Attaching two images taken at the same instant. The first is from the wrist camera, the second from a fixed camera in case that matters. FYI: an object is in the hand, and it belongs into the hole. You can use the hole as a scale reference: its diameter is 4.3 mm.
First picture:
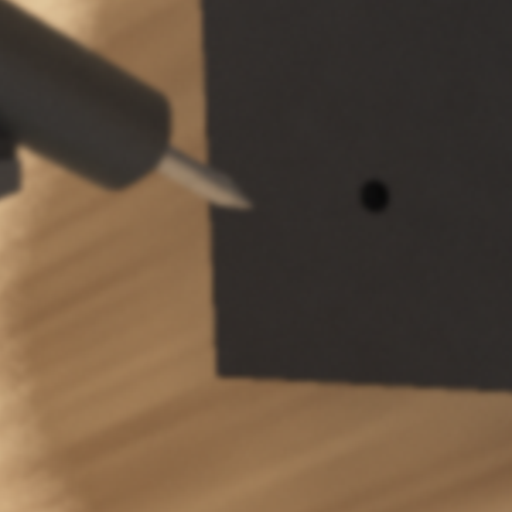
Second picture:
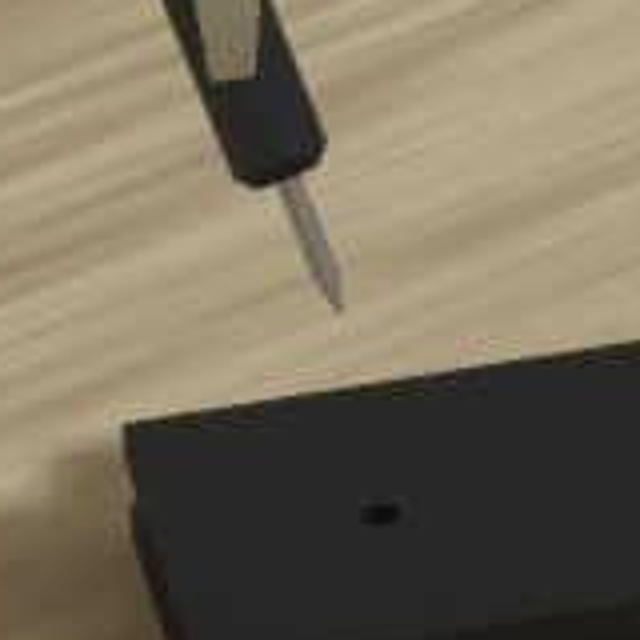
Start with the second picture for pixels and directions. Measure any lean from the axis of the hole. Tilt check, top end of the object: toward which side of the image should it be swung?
Right

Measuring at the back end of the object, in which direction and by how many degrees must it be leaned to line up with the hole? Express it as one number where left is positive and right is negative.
-18°

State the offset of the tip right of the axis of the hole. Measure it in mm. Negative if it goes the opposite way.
-2.9

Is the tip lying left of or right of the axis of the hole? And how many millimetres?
Left, 2.9 mm

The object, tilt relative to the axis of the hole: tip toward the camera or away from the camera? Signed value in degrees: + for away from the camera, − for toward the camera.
-26
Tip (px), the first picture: (250, 207)
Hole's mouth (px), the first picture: (374, 196)
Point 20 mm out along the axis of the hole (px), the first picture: (299, 214)
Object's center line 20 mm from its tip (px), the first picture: (118, 132)
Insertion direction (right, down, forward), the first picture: [0.37, -0.01, 0.93]
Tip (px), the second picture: (341, 314)
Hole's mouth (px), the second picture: (381, 515)
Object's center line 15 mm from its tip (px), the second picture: (291, 188)
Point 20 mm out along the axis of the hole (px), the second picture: (371, 364)
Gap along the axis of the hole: 26.0 mm
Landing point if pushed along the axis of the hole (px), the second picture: (354, 512)
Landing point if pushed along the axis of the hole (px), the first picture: (354, 185)

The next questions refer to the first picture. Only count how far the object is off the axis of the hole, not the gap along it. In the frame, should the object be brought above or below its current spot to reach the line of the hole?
Below

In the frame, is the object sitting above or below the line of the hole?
Above
